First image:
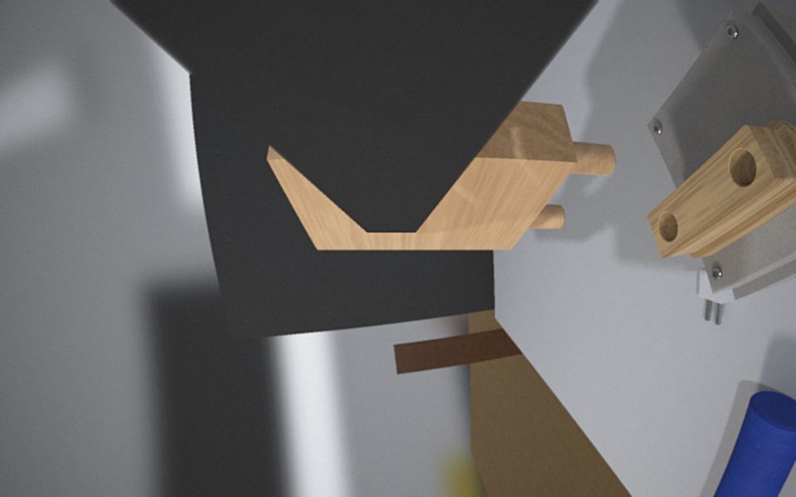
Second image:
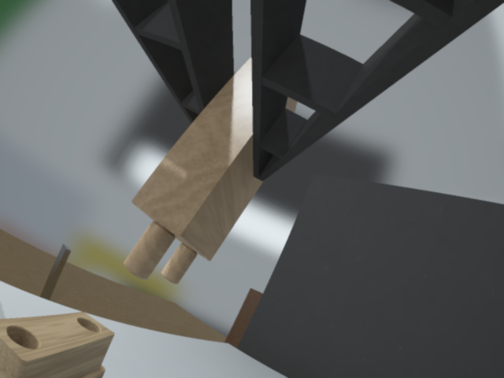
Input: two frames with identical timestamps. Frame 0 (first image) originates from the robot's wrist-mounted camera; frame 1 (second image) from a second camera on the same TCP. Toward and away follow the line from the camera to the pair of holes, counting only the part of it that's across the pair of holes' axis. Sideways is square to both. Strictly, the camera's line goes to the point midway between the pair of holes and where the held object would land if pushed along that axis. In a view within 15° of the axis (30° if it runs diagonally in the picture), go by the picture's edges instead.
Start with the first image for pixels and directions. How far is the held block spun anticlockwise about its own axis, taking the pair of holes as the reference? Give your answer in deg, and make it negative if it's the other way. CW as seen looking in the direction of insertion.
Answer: -2

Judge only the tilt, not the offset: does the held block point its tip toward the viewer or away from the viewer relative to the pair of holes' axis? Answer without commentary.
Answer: Toward

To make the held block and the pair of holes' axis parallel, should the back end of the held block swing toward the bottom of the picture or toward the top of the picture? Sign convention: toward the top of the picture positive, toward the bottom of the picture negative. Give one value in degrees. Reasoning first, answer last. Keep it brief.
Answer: Tip at (582, 191)
50 mm back along its center line: (391, 187)
If it were straight, that would be at (392, 210)
The difference has a component of 23.5 px toward the top of the picture
At about 4.18 px/mm, that's 23.5 / 4.18 = 5.6 mm
Its back end leans asin(5.6 / 50) = 6° that way, so its tip points toward the bottom of the picture
Answer: -6

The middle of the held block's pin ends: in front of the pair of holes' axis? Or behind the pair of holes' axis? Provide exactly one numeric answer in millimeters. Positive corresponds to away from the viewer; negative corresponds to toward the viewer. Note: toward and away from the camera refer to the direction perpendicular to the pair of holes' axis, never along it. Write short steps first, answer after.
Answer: The first image: tip at (582, 191), pair of holes at (701, 200)
The second image: tip at (154, 276), pair of holes at (61, 330)
Let g be the gap along the axis, d the offset away from the first image's camera, and s the offset downward in the first image
s ≈ -4.6 mm
In the first image it looks 31.5 mm out along the axis: 0.67 g + 0.75 d + 0.02 s = 31.5
In the second image it looks 18.9 mm across the axis (right is positive): 0.81 d - 0.59 s = 18.9
Solving: g = 24.8 mm, d = 20.0 mm
Answer: 20.0
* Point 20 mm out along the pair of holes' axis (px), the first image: (646, 205)
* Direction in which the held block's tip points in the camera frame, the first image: [1.00, 0.00, 0.00]
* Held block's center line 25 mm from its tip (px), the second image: (200, 209)
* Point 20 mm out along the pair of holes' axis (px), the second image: (88, 267)
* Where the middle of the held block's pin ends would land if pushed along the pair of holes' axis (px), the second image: (121, 346)
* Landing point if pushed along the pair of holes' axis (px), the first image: (652, 186)

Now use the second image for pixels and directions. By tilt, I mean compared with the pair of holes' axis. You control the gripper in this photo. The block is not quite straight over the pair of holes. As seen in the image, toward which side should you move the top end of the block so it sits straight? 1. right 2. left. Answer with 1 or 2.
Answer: 2

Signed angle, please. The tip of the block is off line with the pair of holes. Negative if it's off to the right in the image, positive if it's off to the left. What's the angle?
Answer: 7°
